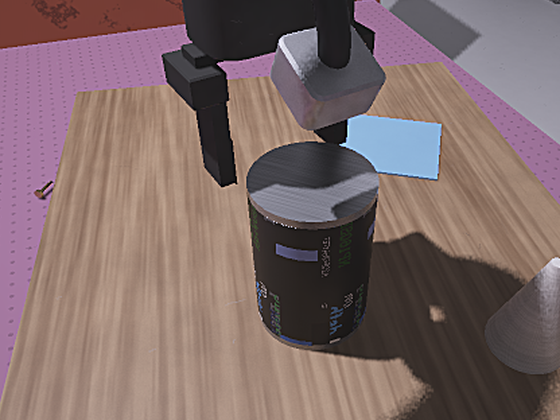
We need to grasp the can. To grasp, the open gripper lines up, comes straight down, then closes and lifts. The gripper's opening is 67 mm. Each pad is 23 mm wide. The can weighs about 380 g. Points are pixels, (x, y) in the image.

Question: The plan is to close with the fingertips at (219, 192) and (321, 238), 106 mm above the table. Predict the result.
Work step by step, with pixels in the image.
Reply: Way in: clear.
The fingers overlap it by 4 mm from their tips.
They meet a corner or a slope.
That's too steep for friction to hold.
Answer: It slips out as the fingers close.
